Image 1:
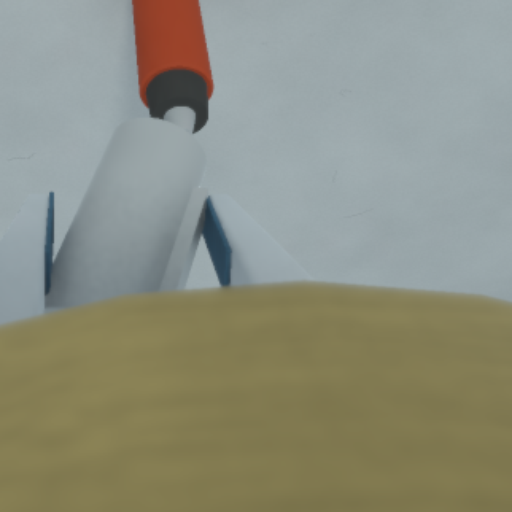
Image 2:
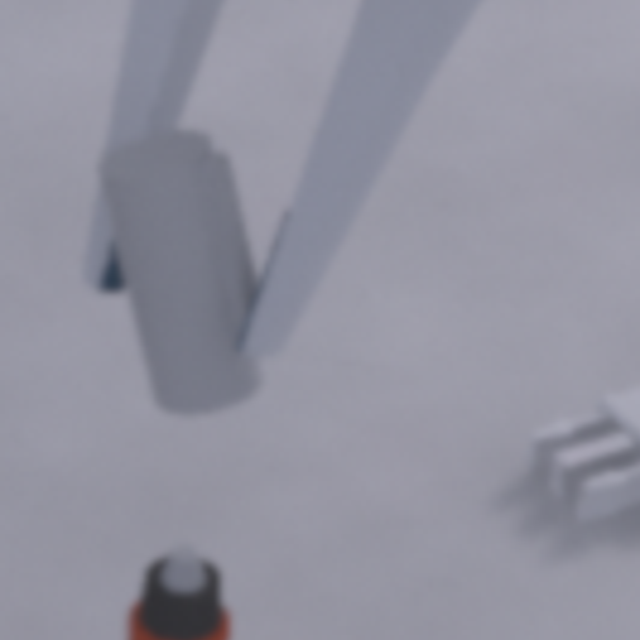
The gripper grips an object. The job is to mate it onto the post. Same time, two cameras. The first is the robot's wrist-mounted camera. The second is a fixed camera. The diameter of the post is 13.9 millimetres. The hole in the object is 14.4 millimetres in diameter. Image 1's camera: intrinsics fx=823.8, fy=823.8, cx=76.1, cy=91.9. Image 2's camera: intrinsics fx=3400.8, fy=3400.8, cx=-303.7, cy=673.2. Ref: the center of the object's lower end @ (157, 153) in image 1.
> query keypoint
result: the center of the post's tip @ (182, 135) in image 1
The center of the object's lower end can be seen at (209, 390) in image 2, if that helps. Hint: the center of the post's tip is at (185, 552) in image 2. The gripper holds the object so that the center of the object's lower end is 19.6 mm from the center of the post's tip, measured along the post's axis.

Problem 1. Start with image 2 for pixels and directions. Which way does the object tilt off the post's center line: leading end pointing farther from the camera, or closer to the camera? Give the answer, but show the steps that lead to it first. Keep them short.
If it were straight, the object would be seen about 54° from end-on
It's seen about 66° from end-on
Its back end leans 66 - 54 = 12° farther from the camera, so its leading end points closer to the camera
Answer: Closer

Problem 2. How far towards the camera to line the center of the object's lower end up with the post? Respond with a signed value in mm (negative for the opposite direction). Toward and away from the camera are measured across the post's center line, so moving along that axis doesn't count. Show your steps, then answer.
Image 2: leading end at (209, 390), post at (185, 552)
Image 1: leading end at (157, 153), post at (182, 135)
Let g be the gap along the axis, d the offset away from image 2's camera, and s the offset to the right in image 2
s ≈ 1.8 mm
In image 2 it looks 26.4 mm out along the axis: 0.78 g + 0.63 d = 26.4
In image 1 it looks 2.8 mm out along the axis: 0.73 g - 0.63 d - 0.25 s = 2.8
Solving: g = 19.6 mm, d = 17.6 mm
Answer: 17.6

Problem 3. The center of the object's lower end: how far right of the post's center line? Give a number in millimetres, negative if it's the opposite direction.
1.8

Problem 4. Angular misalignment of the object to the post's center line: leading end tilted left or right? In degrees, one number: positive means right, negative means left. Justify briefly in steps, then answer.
Leading end at (209, 390)
30 mm back along its center line: (169, 220)
If it were straight, that would be at (223, 234)
The difference has a component of 54.5 px left
At about 6.45 px/mm, that's 54.5 / 6.45 = 8.4 mm
Its back end leans asin(8.4 / 30) = 16° that way, so its leading end points right
Answer: 16
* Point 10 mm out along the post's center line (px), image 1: (186, 171)
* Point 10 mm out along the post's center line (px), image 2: (189, 503)
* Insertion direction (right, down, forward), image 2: [0.03, 0.75, 0.66]
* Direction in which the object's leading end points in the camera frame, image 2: [0.28, 0.85, 0.44]
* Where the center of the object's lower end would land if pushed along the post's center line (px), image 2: (201, 486)
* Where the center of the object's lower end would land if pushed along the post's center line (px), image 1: (150, 80)

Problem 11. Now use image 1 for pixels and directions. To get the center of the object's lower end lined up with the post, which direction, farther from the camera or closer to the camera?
Farther

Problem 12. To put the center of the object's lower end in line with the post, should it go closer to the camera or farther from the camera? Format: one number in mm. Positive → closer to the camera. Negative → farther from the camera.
-17.1

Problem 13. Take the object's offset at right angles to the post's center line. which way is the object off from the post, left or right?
left

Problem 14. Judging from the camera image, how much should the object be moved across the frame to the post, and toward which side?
5.1 mm toward the right
